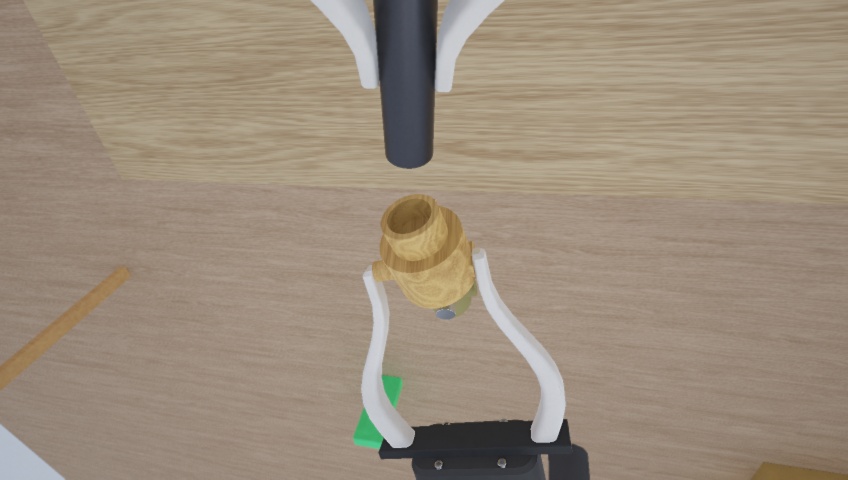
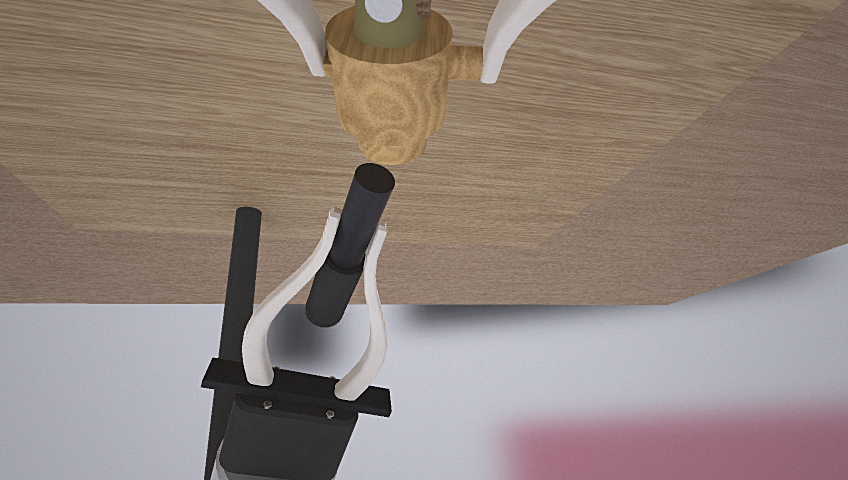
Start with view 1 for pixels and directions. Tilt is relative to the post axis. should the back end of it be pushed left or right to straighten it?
left
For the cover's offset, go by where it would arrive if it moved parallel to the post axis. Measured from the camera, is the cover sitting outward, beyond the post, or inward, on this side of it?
Inward
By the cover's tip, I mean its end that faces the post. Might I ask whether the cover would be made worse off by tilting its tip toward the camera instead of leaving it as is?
No
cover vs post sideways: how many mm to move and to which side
0.8 mm, right
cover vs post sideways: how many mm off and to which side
0.8 mm, left
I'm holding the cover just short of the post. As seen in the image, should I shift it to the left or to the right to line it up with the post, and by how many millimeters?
To the right, 0.8 mm
